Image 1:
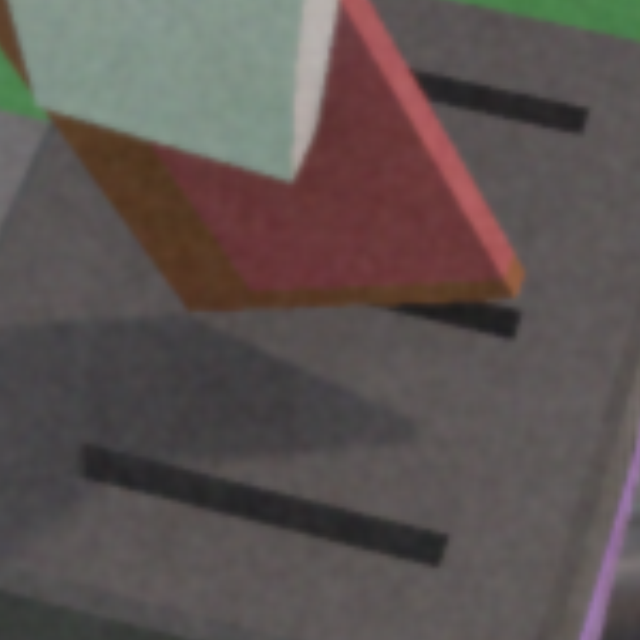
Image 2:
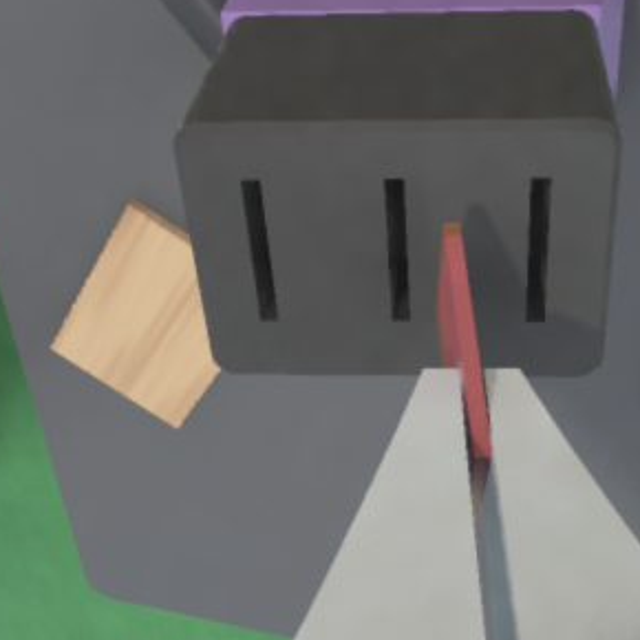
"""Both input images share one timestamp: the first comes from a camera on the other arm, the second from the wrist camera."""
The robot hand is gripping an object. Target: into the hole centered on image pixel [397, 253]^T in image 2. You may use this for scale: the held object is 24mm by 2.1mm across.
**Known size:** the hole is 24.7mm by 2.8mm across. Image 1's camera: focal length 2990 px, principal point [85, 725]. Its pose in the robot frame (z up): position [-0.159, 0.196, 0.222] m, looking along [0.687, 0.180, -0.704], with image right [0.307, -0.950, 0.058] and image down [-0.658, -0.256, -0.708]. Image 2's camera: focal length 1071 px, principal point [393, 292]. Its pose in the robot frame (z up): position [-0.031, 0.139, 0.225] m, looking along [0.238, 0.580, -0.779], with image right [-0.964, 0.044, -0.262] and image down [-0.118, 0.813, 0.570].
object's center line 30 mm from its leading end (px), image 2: [474, 476]
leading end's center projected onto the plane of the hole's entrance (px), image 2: [447, 240]
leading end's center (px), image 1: [352, 294]
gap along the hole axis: 7 mm
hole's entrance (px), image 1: [341, 283]
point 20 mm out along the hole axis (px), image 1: [363, 64]
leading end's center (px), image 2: [446, 268]

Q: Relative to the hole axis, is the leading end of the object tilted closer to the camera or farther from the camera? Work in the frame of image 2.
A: closer

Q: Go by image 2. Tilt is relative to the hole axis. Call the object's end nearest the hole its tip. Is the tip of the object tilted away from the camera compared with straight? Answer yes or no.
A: no

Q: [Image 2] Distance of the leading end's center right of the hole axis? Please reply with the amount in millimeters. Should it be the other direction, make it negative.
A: 7

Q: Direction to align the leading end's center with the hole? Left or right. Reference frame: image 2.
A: left
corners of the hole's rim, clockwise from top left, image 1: [174, 227], [524, 310], [514, 340], [162, 256]

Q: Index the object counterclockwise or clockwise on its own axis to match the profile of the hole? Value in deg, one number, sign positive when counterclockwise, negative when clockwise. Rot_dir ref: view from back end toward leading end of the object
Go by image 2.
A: 2

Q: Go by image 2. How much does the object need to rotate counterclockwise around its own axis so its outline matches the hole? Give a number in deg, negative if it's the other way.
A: 2

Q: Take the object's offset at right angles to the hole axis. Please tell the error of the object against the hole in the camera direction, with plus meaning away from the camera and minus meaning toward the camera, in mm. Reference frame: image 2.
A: -3 mm

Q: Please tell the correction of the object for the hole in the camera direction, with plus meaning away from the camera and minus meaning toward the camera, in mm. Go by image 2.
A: +3 mm

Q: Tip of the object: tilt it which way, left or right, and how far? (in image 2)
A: 10° to the right
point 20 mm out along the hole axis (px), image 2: [388, 338]
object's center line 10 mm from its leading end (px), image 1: [288, 196]
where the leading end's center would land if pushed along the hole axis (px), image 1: [345, 368]

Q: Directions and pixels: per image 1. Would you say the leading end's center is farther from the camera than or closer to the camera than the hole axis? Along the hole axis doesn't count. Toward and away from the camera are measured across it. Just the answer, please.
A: closer

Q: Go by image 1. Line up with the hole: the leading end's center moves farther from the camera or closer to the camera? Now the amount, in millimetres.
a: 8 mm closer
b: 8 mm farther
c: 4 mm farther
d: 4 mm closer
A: b
